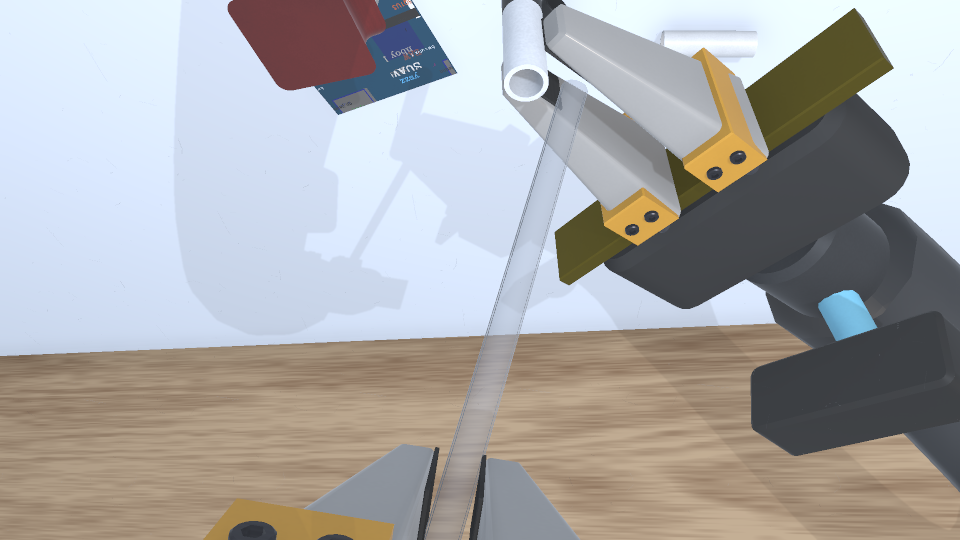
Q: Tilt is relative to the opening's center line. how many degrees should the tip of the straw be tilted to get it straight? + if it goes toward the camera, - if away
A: -9°
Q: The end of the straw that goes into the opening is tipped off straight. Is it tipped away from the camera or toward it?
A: toward
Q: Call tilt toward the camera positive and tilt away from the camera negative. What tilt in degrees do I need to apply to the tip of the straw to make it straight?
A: -9°
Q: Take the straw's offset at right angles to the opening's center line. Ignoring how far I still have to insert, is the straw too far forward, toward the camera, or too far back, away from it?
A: It's too far forward.
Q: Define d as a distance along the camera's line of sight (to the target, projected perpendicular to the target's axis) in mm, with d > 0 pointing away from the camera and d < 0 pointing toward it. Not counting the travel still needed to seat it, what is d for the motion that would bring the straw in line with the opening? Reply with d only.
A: 6.2
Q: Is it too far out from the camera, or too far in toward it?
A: Too far in toward the camera, 6.2 mm.
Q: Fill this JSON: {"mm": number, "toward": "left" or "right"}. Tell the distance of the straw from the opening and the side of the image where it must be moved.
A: {"mm": 11.7, "toward": "left"}
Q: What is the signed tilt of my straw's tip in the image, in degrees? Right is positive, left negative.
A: 17°
